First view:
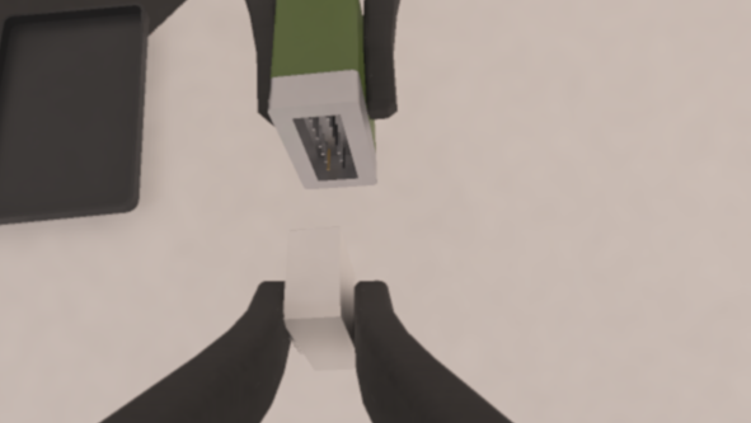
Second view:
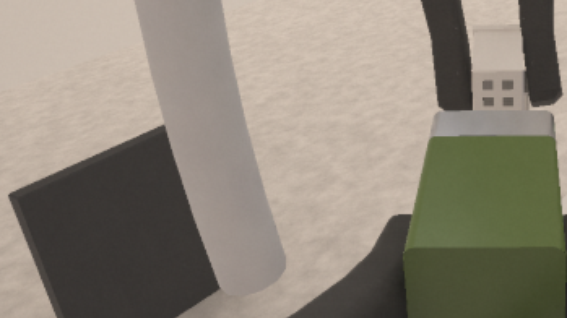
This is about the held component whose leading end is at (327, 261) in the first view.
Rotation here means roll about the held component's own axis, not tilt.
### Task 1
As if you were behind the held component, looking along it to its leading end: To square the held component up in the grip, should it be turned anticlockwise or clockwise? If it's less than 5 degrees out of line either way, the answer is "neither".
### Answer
Clockwise
